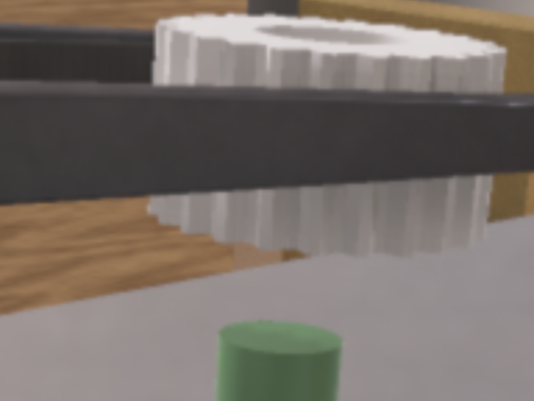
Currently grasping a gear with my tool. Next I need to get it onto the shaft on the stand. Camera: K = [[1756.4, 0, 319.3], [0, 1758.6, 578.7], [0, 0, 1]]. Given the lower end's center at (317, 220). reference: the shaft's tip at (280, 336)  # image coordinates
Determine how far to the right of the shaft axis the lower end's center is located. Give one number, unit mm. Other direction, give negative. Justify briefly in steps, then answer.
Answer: Lower end at (317, 220), shaft at (280, 336)
Gap along the axis ≈ 12.9 mm
Pushed straight on, it lands at (308, 341)
Its miss has a component of 28.1 px to the right
Scale that way ≈ 9.37 px/mm
Offset = 28.1 / 9.37 = 3.0 mm
Answer: 3.0

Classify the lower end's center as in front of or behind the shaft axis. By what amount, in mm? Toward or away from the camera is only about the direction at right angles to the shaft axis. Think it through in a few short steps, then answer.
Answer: Lower end at (317, 220), shaft at (280, 336)
Gap along the axis ≈ 12.9 mm
Pushed straight on, it lands at (308, 341)
Its miss has a component of 2.7 px toward the viewer
Scale that way ≈ 2.41 px/mm
Offset = 2.7 / 2.41 = 1.1 mm
Answer: In front, 1.1 mm

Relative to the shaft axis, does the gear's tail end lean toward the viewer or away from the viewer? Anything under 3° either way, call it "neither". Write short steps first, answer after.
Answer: If it were straight, the gear would be seen about 79° from end-on
It's seen about 79° from end-on
Its tail end leans 79 - 79 = 0°
Answer: neither

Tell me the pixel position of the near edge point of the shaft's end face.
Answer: (279, 353)

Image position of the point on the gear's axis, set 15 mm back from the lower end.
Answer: (329, 70)

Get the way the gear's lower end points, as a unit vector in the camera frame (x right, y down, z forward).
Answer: [-0.08, 0.92, 0.38]
